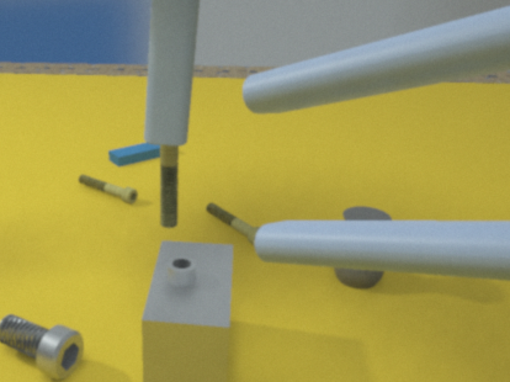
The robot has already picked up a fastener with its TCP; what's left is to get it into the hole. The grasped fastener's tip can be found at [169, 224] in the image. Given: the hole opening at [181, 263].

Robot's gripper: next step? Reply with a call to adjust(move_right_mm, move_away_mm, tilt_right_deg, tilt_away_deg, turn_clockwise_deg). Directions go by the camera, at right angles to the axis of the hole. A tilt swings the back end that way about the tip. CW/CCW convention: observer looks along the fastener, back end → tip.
adjust(5.9, -0.2, 0, 0, 0)
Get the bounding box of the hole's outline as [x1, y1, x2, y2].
[172, 258, 191, 268]
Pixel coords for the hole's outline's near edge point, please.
[181, 268]
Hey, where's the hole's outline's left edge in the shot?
[172, 263]
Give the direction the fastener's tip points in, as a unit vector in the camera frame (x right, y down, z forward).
[0.03, 0.89, 0.45]
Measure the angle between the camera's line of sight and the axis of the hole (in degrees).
59 deg
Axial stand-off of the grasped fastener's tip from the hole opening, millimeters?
20.3 mm
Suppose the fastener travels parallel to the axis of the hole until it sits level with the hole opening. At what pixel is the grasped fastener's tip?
[168, 263]
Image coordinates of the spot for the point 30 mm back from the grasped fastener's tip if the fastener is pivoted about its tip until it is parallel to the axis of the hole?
[169, 162]
